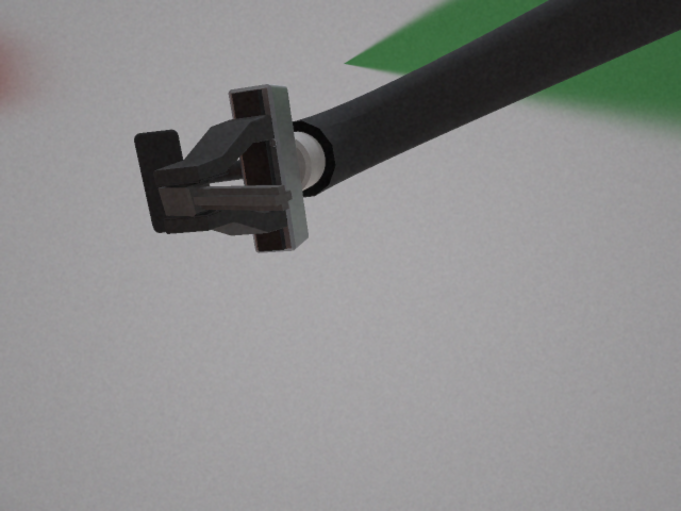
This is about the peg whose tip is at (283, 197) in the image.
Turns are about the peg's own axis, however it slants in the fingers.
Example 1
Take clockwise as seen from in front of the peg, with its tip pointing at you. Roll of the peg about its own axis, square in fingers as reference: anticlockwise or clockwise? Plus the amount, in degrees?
anticlockwise, 5.7°
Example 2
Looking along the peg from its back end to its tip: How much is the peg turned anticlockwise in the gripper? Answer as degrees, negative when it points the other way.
-5.7
